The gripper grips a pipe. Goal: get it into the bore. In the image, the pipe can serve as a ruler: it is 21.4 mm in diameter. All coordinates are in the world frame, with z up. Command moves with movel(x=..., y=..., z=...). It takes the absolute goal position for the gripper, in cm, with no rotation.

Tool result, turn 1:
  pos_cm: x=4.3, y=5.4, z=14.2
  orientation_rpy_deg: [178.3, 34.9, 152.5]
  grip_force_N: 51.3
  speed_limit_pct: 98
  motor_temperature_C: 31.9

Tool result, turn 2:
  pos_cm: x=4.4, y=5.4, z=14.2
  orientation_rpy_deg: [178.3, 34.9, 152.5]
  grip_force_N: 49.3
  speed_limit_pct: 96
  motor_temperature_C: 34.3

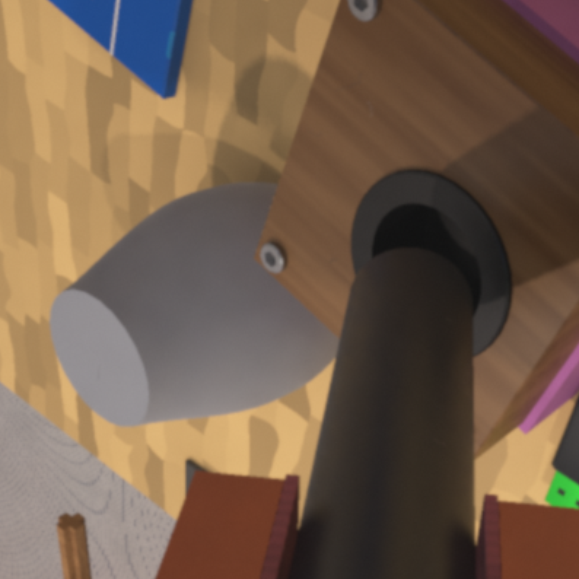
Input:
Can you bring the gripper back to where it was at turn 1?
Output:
movel(x=4.3, y=5.4, z=14.2)
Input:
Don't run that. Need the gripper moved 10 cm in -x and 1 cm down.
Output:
movel(x=-5.6, y=5.4, z=13.2)
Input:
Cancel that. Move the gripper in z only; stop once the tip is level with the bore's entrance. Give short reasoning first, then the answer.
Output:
Now at x=4.4, y=5.4, z=14.2
Move by x=0.0, y=0.0, z=-1.3
x: 4.4 + 0.0 = 4.4
y: 5.4 + 0.0 = 5.4
z: 14.2 - 1.3 = 12.9
Answer: movel(x=4.4, y=5.4, z=12.9)
